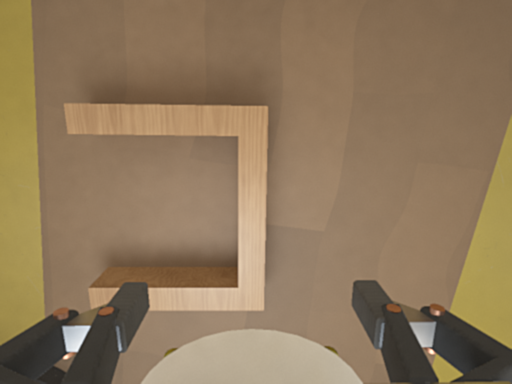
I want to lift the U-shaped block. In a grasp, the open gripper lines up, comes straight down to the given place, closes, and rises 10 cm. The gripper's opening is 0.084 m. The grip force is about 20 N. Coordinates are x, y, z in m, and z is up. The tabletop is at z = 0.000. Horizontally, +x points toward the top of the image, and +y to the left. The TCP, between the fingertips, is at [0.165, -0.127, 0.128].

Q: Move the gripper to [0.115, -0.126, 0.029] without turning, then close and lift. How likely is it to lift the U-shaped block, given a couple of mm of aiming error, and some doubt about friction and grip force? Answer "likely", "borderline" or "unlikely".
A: unlikely
